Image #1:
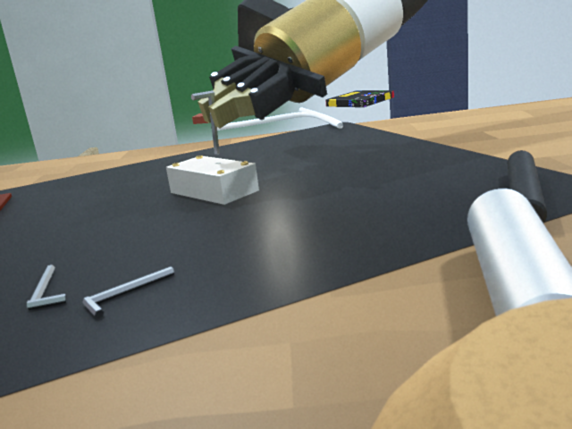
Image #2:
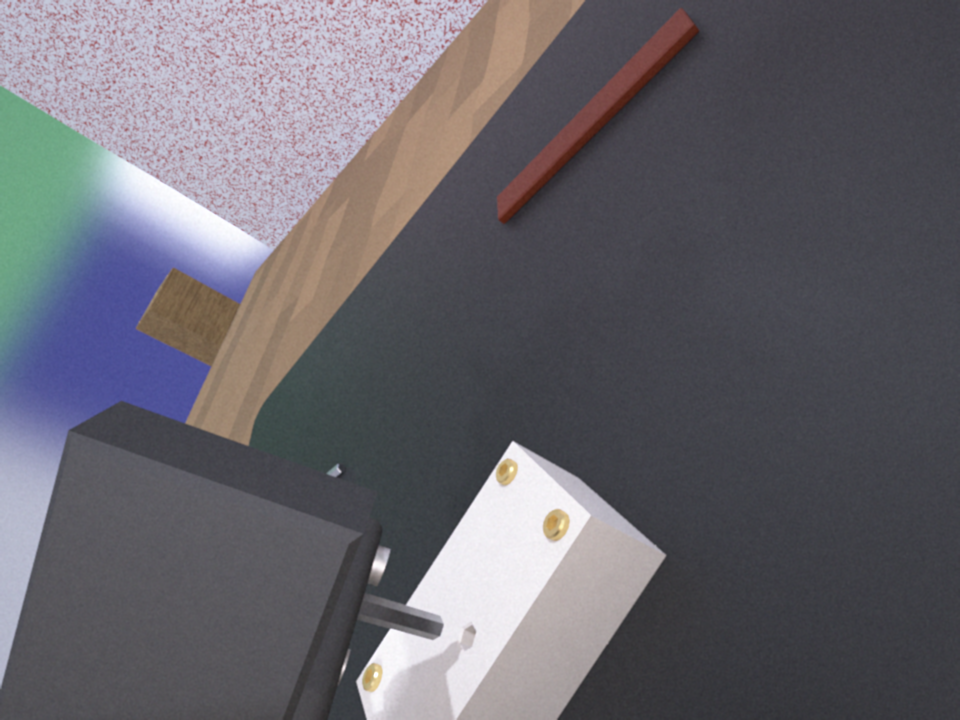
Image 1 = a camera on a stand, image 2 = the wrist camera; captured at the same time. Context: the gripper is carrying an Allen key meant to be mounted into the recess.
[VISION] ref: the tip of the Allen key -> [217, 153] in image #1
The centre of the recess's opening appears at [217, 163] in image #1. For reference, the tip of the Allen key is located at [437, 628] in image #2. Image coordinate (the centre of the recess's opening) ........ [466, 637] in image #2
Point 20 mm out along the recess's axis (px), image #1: [213, 136]
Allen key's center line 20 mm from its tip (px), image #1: [214, 126]
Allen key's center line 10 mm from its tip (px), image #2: [392, 615]
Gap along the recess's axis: 7 mm
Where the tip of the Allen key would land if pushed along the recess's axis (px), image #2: [467, 639]
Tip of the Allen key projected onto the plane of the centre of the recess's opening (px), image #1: [218, 162]
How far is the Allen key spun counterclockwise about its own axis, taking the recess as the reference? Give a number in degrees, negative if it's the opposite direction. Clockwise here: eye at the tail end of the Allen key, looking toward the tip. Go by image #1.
-4
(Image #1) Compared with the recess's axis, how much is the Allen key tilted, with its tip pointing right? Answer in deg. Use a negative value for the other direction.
-3
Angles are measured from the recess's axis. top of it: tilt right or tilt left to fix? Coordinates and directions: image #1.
left
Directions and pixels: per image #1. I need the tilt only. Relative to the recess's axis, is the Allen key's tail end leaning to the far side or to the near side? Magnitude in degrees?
Near side, 1 degree
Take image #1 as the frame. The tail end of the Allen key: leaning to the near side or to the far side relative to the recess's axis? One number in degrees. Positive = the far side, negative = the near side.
-1
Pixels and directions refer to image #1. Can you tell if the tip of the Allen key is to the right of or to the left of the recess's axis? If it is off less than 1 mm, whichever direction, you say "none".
none
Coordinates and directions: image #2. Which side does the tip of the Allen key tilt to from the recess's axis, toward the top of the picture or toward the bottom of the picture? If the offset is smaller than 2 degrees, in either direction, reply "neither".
Up
